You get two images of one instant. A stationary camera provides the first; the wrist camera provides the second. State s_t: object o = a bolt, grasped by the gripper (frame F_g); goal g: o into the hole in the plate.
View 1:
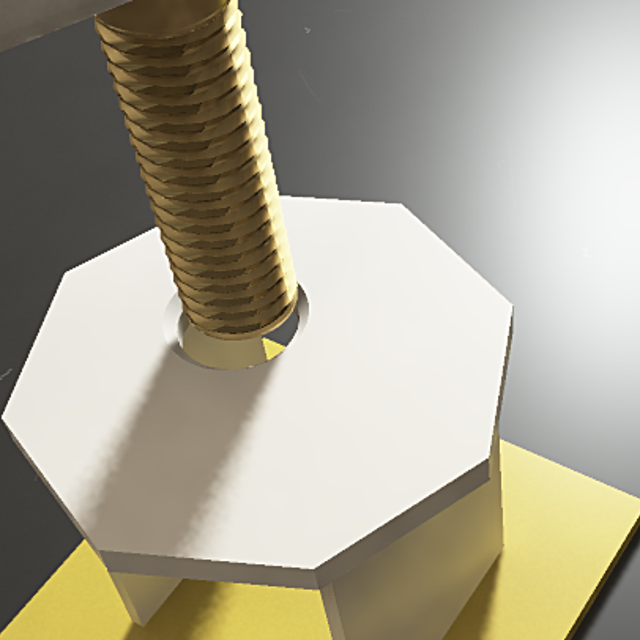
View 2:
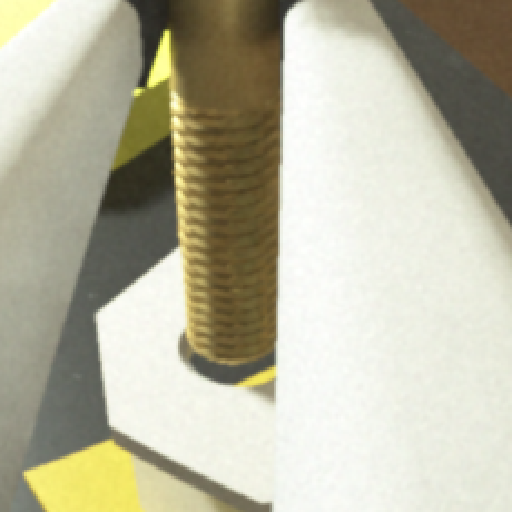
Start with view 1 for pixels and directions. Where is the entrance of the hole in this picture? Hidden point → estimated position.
(236,315)
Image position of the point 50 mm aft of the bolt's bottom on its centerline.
(177,54)
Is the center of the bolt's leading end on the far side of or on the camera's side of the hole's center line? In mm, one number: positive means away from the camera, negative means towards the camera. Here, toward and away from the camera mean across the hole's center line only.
1.1
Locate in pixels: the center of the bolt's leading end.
(241,301)
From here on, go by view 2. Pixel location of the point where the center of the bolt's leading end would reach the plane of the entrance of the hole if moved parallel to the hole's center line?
(234,339)
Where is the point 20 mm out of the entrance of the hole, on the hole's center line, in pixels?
(236,274)
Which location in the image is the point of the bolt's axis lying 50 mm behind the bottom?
(227,134)
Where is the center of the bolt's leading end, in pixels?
(234,333)
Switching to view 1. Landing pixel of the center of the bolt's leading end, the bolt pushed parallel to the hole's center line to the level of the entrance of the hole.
(243,308)
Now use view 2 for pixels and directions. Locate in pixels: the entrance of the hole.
(239,344)
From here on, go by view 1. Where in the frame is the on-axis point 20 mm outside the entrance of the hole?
(212,228)
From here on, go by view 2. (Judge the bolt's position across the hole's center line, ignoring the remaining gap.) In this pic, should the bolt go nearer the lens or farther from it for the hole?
Nearer
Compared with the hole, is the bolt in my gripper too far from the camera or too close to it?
It's too far from the camera.
